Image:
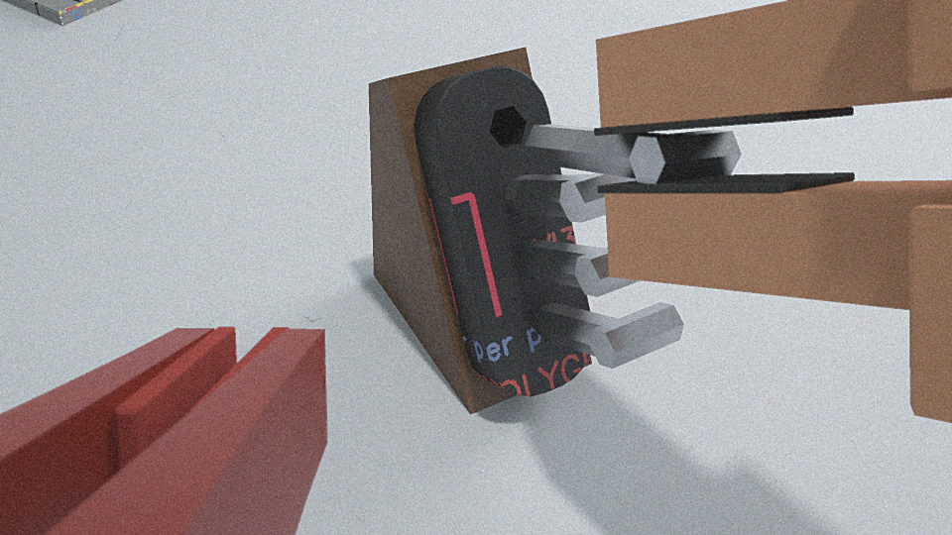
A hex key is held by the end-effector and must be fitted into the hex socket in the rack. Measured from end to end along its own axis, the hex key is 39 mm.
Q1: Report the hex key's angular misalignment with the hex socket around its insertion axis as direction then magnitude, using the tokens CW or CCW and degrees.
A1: CW 9
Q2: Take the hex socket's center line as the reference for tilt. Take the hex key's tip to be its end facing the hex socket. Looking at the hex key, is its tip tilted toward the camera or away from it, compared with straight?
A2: toward
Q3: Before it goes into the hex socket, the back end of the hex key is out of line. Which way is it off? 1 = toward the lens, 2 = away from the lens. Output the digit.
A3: 2
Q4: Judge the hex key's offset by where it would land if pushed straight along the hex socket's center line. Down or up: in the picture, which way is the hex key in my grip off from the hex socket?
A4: down
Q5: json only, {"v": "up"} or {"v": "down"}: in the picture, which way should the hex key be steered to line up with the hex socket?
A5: {"v": "up"}
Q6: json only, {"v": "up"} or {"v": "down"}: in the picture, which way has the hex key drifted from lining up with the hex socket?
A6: {"v": "down"}
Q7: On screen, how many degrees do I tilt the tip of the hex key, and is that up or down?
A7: 6°, down
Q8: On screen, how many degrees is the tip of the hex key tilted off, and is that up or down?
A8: 6°, up
